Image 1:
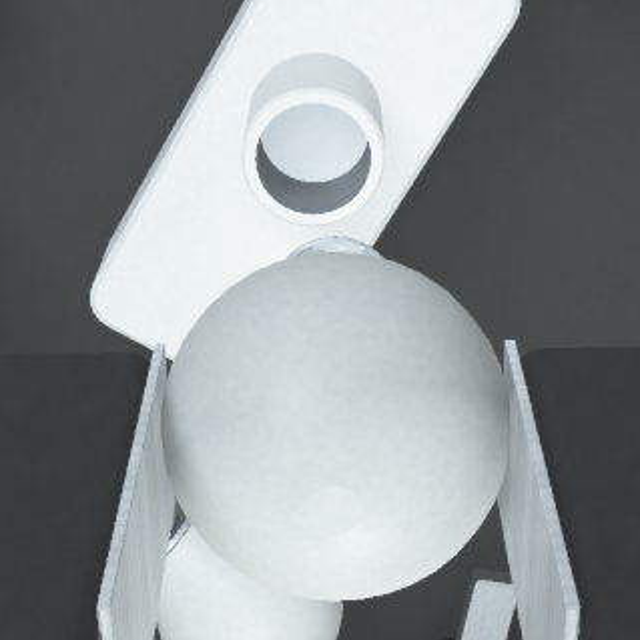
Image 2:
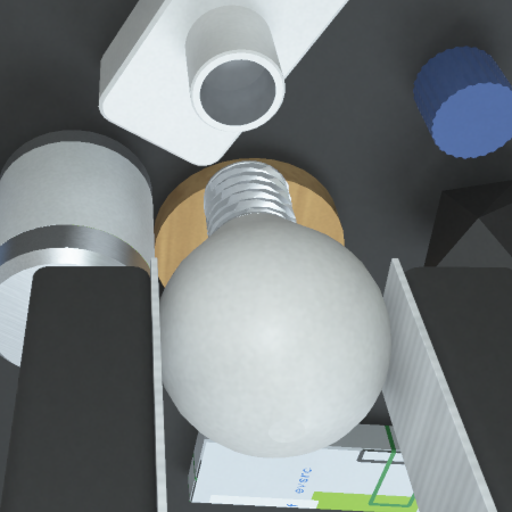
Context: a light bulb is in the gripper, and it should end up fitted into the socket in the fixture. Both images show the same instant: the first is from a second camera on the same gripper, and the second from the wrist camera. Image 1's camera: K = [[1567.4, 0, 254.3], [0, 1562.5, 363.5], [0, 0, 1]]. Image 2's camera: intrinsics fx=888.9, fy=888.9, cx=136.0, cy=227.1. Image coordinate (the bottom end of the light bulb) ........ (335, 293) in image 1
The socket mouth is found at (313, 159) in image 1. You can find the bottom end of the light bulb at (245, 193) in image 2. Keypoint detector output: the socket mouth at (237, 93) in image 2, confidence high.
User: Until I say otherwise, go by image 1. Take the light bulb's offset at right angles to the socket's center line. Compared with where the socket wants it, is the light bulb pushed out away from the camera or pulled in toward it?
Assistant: Pushed out
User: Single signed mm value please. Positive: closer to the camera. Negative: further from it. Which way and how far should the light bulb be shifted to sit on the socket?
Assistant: 3.1
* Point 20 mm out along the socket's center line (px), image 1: (310, 217)
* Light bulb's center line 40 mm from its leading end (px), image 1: (334, 505)
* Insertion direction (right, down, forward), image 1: [0.05, -0.41, 0.91]
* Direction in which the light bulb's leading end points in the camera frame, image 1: [0.05, -0.41, 0.91]
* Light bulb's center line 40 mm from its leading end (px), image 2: (285, 425)
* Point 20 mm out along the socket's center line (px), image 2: (250, 160)
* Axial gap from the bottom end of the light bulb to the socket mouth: 32.5 mm
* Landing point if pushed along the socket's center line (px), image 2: (225, 76)
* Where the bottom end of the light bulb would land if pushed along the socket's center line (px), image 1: (335, 186)
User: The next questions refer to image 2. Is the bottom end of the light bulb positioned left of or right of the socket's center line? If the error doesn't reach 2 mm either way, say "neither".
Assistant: neither
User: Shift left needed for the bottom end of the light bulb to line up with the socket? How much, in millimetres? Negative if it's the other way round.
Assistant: -1.6
